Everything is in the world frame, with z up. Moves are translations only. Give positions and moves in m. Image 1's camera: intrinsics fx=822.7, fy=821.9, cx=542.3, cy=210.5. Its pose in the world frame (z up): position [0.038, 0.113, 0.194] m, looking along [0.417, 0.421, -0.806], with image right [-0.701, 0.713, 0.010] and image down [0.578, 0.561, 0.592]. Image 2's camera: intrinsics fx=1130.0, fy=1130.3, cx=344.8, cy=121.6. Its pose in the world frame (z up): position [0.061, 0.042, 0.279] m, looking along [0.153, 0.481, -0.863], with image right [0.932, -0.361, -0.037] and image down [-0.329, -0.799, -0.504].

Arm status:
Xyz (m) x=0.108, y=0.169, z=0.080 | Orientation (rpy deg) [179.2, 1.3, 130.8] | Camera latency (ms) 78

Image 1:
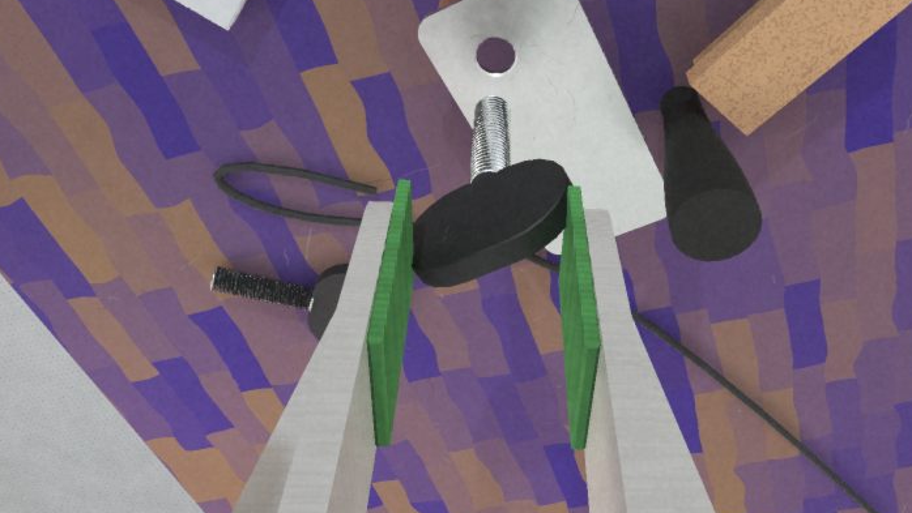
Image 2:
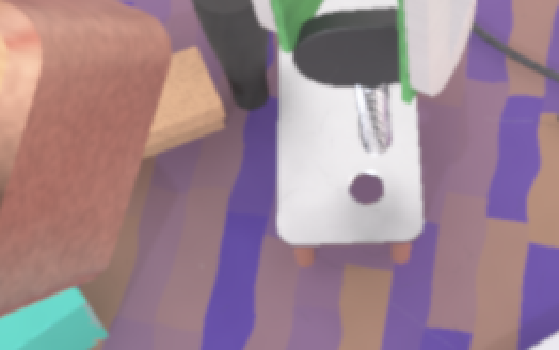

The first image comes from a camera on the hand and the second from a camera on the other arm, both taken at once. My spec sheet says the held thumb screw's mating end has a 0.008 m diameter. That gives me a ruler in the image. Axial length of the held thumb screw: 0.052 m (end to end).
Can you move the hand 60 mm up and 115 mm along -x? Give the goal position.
x=-0.007, y=0.169, z=0.140
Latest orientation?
[179.2, 1.3, 130.8]
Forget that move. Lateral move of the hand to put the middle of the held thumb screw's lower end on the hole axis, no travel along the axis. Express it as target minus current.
x=-0.004, y=-0.004, z=0.000
